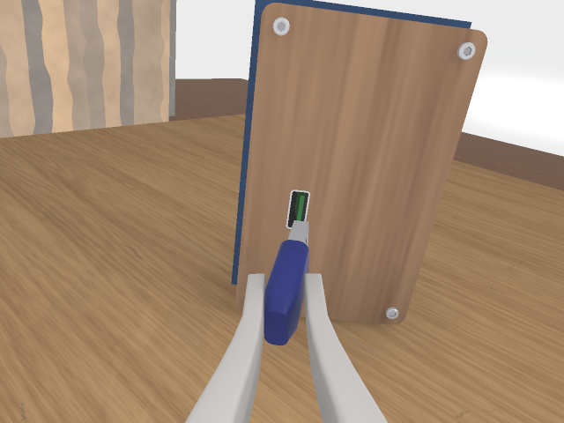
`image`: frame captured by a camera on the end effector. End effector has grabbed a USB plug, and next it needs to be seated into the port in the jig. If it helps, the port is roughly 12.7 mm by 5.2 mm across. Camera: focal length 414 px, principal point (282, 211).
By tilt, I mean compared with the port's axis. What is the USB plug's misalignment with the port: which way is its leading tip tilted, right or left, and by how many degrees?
Right, 12.7 degrees

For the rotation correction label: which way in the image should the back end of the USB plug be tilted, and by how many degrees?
Right, 12.7°

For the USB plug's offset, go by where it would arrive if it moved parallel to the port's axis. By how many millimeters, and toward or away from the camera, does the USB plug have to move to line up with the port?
4.3 mm toward the camera.

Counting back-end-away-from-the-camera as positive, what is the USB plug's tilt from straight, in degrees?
5.2 degrees

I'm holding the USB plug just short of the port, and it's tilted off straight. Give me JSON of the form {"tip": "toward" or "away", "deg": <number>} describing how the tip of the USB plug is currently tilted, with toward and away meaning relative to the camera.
{"tip": "toward", "deg": 5.2}

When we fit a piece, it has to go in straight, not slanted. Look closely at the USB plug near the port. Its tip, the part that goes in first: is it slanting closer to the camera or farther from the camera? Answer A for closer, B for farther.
A

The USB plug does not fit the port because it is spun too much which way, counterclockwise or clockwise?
counterclockwise
